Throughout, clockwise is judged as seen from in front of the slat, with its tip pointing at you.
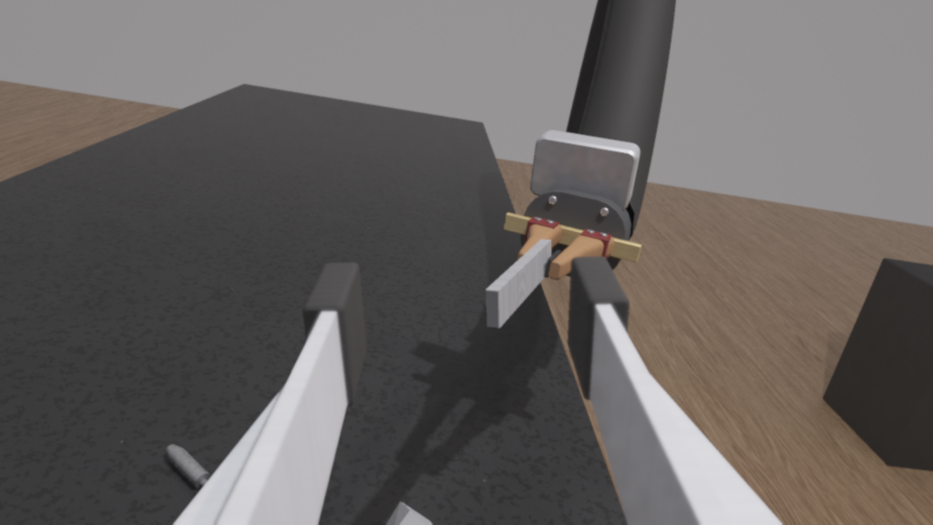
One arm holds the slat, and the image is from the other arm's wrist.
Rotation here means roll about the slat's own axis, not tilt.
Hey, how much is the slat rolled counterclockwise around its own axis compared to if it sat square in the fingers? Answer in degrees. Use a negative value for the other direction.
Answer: 11
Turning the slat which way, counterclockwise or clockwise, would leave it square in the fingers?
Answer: clockwise
